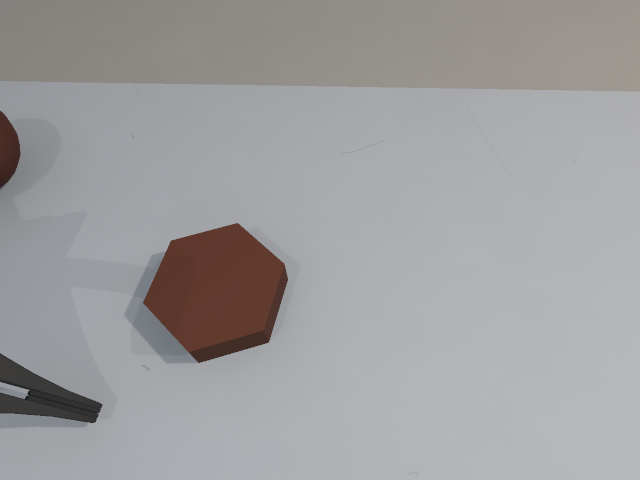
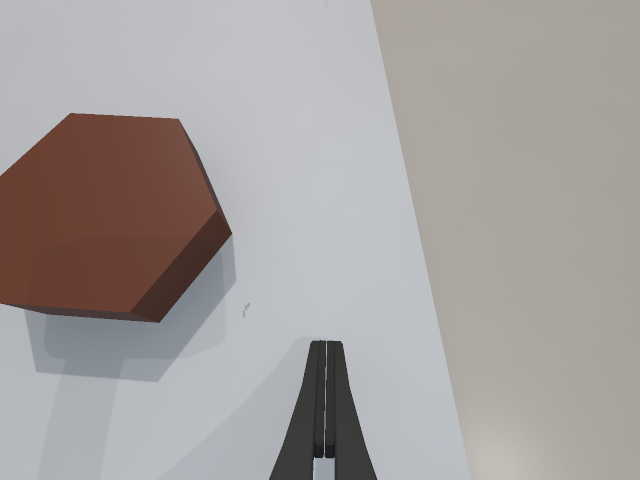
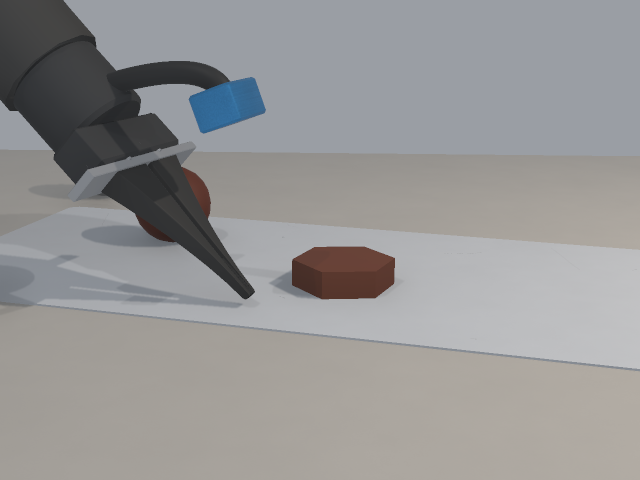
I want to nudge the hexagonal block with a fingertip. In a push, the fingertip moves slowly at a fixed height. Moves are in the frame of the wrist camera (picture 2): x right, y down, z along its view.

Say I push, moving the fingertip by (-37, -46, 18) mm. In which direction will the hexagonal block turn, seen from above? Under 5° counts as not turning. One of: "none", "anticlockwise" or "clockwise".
anticlockwise
